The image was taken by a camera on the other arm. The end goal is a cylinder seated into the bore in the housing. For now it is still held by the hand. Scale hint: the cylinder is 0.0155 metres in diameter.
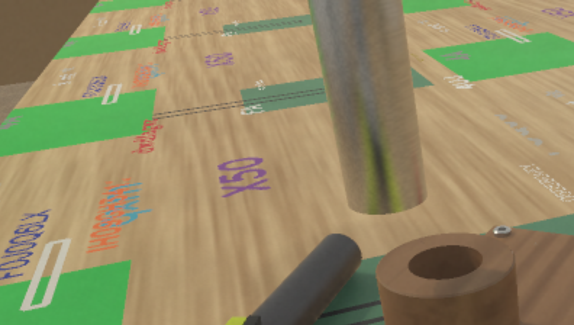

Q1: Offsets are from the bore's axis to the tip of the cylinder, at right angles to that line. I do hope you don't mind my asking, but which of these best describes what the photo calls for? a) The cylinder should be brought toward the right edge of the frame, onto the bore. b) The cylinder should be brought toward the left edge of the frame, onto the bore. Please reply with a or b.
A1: a
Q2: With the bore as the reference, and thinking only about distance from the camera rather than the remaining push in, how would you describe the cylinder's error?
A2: Closer to the camera than the target
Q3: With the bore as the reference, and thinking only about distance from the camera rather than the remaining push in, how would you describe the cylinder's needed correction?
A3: Further from the camera
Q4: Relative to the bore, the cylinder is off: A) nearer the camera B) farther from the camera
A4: A
